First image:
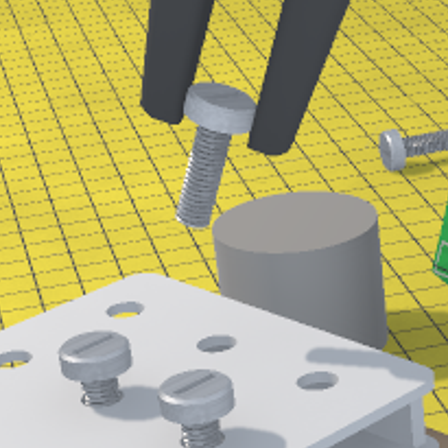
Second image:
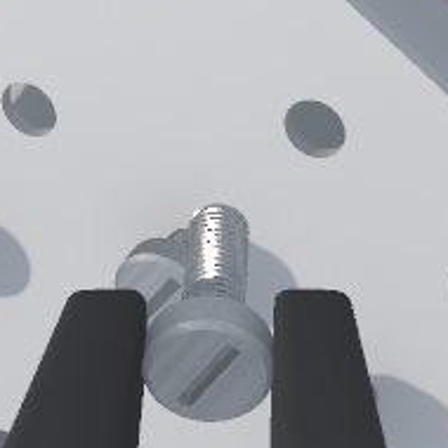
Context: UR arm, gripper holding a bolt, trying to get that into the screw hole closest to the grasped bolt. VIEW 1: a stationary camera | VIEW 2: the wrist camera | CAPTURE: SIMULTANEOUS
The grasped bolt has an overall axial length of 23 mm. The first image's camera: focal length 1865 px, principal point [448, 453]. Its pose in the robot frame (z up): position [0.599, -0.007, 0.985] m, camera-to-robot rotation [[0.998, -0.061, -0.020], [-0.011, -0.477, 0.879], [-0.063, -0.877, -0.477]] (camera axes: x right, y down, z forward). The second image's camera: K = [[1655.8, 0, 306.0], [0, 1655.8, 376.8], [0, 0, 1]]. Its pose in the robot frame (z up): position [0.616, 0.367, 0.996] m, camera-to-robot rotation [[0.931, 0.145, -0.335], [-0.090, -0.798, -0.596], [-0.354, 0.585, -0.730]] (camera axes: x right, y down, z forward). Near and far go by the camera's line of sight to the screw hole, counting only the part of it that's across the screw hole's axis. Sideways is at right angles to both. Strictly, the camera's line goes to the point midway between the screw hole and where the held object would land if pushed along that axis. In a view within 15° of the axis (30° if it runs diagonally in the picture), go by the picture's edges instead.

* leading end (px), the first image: [192, 220]
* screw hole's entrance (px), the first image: [216, 343]
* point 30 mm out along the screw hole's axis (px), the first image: [194, 177]
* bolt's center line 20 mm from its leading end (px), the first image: [219, 110]
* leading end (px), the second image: [218, 227]
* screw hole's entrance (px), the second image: [314, 129]
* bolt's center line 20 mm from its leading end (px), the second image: [209, 357]
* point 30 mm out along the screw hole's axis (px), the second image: [202, 282]
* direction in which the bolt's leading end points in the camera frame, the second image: [0.00, -0.63, 0.77]
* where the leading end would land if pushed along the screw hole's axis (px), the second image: [300, 119]
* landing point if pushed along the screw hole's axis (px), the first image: [208, 341]

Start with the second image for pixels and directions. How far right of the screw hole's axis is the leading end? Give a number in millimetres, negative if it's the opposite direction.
-1.8

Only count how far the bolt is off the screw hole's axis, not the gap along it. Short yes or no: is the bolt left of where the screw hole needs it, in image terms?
Yes

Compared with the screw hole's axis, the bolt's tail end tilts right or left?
right
